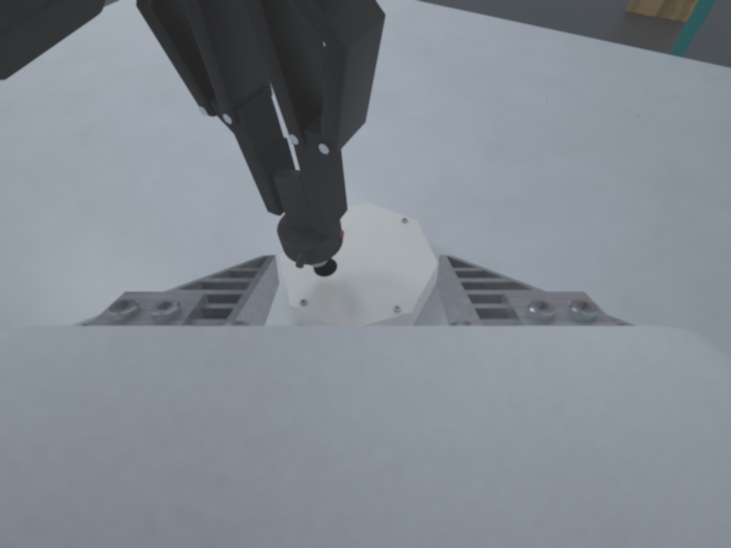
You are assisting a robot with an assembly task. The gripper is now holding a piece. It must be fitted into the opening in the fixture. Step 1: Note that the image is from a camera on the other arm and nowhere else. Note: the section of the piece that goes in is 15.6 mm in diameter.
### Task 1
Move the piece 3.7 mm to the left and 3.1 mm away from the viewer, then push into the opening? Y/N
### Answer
No. That move goes the wrong way. Shift the piece 3.7 mm to the right and 3.1 mm away from the viewer. Then slide it straight in.
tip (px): [317, 258]
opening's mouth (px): [325, 267]
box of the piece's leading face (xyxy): [306, 249, 328, 267]
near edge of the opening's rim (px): [327, 275]
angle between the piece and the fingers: 1 deg
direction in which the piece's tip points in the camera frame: [0.05, 0.58, 0.81]
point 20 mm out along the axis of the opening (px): [320, 249]
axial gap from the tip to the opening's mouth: 15.6 mm
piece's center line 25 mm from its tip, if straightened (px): [310, 233]
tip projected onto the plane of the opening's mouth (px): [321, 271]
